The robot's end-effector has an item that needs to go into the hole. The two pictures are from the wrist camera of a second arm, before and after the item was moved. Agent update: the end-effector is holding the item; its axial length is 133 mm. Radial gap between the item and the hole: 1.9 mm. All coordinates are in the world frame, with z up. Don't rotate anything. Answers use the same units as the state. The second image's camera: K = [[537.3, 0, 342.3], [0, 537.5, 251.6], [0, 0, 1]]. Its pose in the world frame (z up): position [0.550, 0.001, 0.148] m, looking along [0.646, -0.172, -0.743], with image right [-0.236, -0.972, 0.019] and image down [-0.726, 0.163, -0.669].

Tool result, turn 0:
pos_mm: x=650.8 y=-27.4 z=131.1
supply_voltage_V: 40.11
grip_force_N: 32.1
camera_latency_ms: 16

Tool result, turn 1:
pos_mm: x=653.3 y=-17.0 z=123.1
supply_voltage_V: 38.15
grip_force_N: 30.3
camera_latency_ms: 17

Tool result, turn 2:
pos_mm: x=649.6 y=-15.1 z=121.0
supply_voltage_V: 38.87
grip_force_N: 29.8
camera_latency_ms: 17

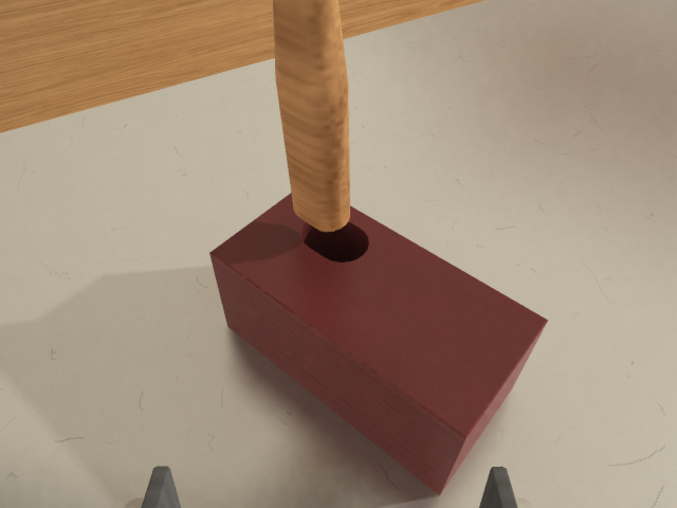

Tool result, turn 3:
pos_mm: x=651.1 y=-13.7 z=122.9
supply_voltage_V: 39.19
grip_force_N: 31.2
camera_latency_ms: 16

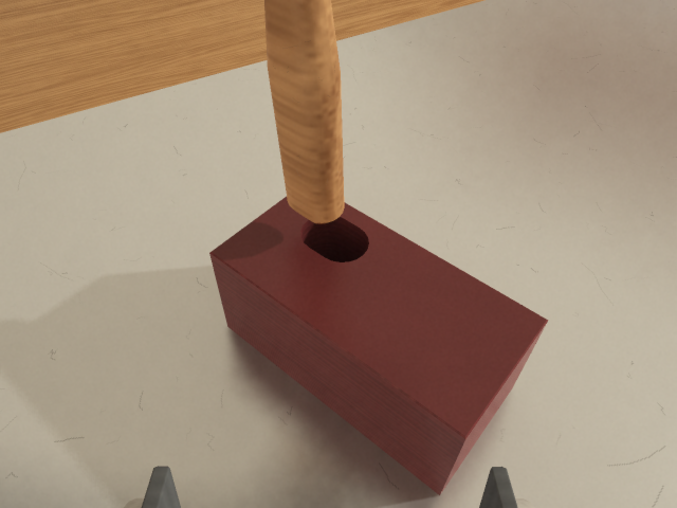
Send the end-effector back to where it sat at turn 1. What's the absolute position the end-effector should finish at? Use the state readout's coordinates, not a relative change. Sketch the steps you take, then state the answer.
Now at x=651.1 y=-13.7 z=122.9
Move by x=2.2 y=-3.3 z=0.2
x: 651.1 + 2.2 = 653.3
y: -13.7 - 3.3 = -17.0
z: 122.9 + 0.2 = 123.1
So: x=653.3 y=-17.0 z=123.1
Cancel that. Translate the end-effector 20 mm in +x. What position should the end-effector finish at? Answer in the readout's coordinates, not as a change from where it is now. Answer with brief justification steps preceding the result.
Now at x=651.1 y=-13.7 z=122.9
Move by x=20.0 y=0.0 z=0.0
x: 651.1 + 20.0 = 671.1
y: -13.7 + 0.0 = -13.7
z: 122.9 + 0.0 = 122.9
So: x=671.1 y=-13.7 z=122.9
